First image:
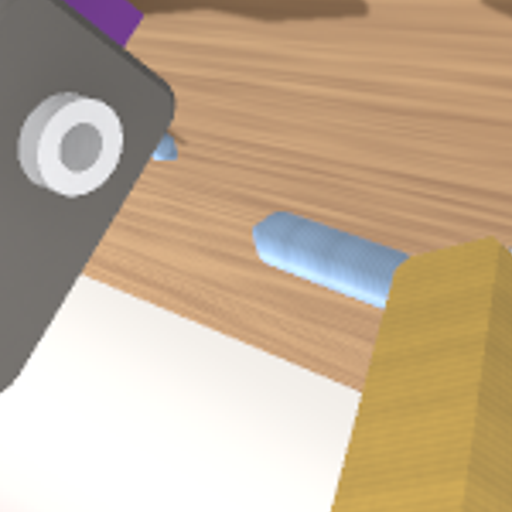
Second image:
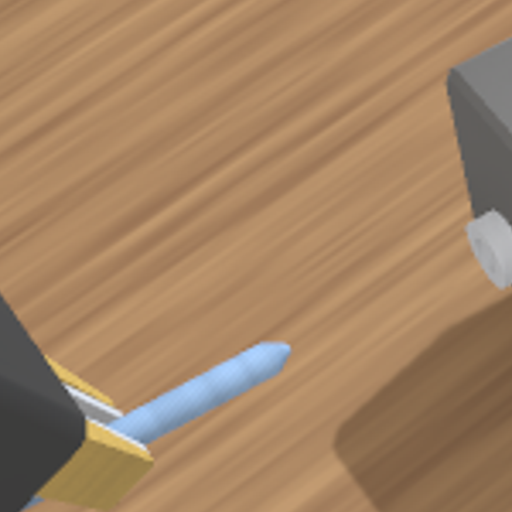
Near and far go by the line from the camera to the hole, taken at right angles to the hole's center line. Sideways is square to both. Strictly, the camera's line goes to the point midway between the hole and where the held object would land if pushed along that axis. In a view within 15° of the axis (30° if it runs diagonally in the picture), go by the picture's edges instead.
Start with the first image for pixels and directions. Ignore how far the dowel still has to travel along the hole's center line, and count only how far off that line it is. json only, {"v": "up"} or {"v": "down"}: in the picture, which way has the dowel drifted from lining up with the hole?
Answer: {"v": "down"}

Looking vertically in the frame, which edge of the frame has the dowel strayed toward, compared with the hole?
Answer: The bottom edge
